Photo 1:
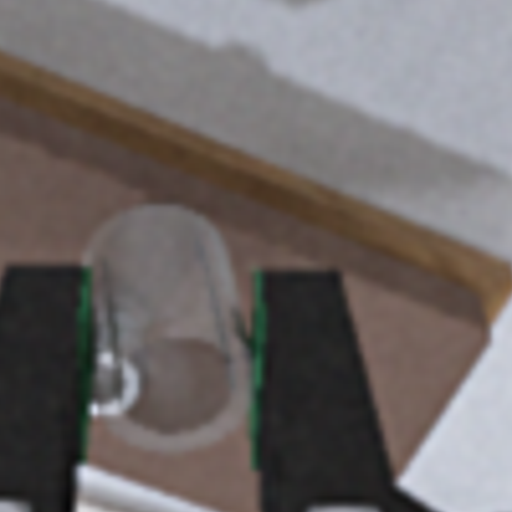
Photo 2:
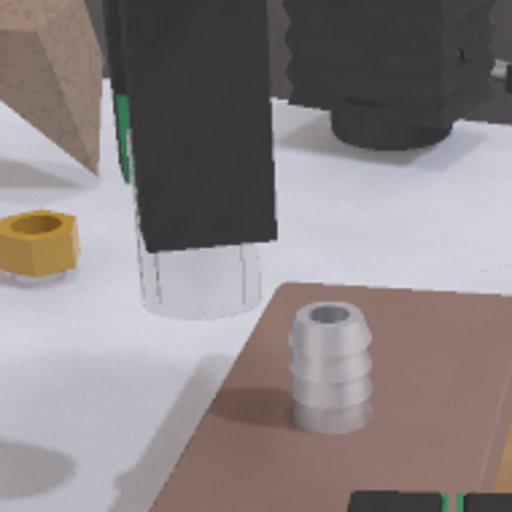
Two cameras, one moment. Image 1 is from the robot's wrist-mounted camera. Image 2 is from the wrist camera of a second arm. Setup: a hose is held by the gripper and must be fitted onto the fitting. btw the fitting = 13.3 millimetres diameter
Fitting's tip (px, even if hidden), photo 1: [101, 384]
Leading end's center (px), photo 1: [155, 268]
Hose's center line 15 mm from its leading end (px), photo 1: [166, 330]
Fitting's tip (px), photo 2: [329, 314]
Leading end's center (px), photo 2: [202, 302]
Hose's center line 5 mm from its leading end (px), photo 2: [200, 271]
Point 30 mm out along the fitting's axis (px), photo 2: [322, 128]
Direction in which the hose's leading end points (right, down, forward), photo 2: [0.01, 0.89, 0.45]
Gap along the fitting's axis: 1.2 mm
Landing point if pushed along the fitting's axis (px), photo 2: [203, 308]
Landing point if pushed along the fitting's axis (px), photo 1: [155, 264]
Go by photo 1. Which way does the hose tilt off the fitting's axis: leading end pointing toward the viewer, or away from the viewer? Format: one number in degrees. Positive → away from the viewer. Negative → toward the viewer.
-1
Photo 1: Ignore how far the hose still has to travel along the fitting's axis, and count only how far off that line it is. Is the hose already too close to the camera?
Yes
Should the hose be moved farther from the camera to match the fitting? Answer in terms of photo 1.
Yes
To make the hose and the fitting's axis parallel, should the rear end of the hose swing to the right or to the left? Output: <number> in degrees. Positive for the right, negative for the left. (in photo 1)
-6
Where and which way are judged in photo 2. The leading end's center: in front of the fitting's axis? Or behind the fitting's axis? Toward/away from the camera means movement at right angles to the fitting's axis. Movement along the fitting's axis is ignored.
Behind
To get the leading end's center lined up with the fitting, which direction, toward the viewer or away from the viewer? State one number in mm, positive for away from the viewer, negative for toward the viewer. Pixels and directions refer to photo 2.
-4.4
